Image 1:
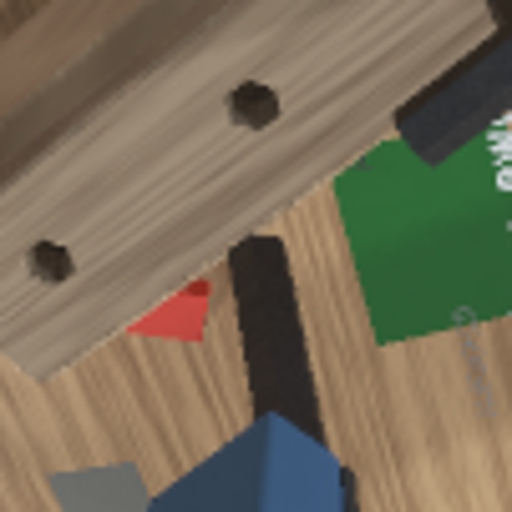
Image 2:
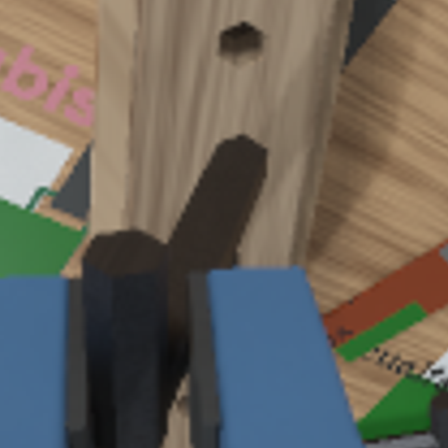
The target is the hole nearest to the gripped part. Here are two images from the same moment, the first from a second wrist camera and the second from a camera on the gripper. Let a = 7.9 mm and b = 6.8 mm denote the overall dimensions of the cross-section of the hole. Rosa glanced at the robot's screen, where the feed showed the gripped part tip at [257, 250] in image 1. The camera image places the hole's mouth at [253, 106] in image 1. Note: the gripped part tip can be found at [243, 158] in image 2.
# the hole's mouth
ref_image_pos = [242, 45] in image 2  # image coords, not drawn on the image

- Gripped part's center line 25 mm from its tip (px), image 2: [192, 269]
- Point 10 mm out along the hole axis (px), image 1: [252, 139]
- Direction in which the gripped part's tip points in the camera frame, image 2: [0.30, -0.58, 0.76]
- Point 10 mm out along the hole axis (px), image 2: [249, 81]
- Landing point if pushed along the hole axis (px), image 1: [258, 130]
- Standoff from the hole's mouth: 30.9 mm
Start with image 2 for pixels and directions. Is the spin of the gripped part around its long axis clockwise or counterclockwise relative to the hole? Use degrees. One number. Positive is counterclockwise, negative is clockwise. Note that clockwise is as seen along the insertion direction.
5
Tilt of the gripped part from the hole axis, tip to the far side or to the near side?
Far side
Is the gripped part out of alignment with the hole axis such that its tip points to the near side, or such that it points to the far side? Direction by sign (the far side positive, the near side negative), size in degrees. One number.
10
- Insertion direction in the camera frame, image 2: [-0.02, -0.69, 0.72]
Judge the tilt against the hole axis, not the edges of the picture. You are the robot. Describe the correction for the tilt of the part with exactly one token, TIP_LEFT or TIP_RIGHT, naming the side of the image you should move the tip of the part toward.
TIP_LEFT
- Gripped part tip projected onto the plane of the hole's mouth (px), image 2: [221, 33]
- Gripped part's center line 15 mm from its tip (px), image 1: [276, 354]
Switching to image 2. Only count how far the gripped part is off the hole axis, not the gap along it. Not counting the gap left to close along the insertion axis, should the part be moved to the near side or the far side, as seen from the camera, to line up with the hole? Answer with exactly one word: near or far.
far
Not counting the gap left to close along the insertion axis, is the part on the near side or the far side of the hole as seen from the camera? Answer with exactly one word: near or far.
near
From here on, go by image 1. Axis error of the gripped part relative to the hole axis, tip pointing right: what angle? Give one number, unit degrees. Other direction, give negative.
-8
